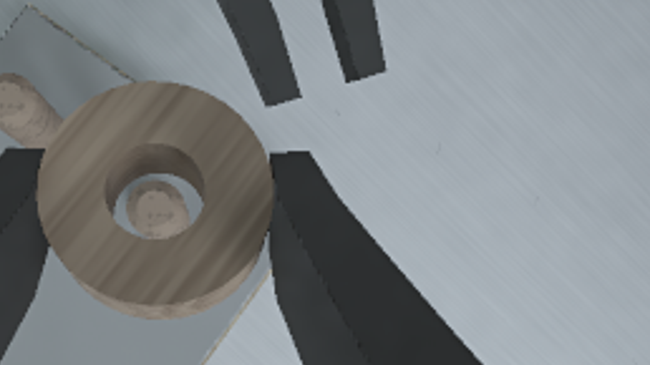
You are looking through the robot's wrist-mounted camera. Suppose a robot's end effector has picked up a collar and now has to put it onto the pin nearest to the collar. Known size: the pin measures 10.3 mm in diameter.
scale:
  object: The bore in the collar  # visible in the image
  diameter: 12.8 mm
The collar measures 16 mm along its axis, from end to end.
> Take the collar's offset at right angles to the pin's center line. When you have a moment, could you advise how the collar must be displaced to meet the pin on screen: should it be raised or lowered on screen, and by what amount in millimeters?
Raised, 3.2 mm

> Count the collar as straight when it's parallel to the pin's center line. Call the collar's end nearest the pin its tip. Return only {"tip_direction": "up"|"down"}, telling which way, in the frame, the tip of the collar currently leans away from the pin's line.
{"tip_direction": "down"}

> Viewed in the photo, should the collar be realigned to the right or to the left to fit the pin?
Left
